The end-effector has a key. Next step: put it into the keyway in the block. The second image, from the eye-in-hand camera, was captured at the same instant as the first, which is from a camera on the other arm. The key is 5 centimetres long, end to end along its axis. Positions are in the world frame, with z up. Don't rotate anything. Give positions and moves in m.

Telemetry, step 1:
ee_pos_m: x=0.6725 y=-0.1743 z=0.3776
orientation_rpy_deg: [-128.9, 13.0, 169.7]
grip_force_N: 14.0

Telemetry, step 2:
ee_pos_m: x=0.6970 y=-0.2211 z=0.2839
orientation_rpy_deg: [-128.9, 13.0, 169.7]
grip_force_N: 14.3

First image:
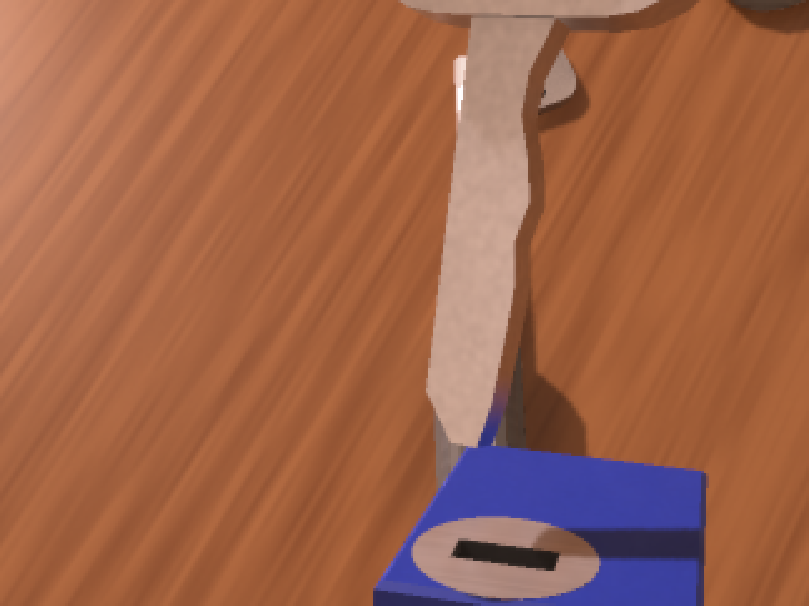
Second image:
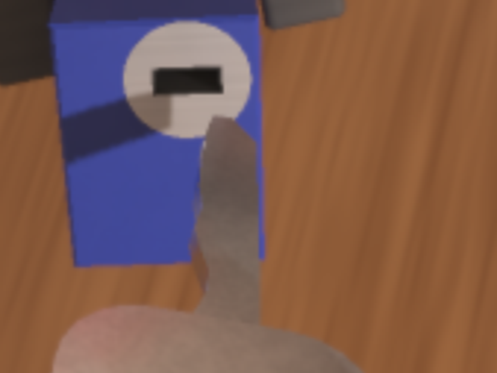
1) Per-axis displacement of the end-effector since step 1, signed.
x=0.0245 y=-0.0468 z=-0.0937

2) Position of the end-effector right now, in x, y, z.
x=0.6970 y=-0.2211 z=0.2839

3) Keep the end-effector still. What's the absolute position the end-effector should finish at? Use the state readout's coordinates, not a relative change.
x=0.6970 y=-0.2211 z=0.2839
